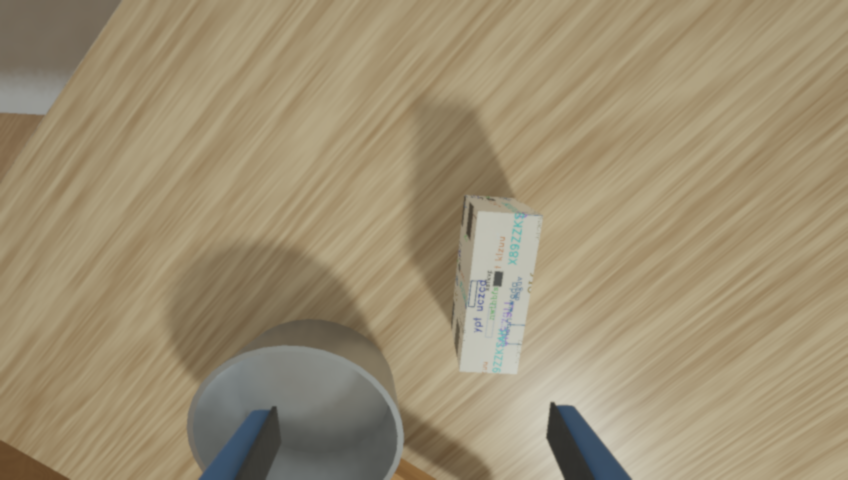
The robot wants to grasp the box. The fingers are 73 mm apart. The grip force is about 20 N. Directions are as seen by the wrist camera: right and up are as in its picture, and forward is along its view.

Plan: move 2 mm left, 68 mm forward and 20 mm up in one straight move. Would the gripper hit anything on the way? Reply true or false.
false

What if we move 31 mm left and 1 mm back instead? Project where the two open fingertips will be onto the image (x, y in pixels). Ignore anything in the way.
(162, 426) and (434, 421)

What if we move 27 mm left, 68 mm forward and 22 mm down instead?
(279, 395) and (438, 393)

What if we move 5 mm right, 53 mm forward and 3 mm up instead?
(341, 351) and (515, 349)

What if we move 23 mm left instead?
(192, 424) and (462, 419)
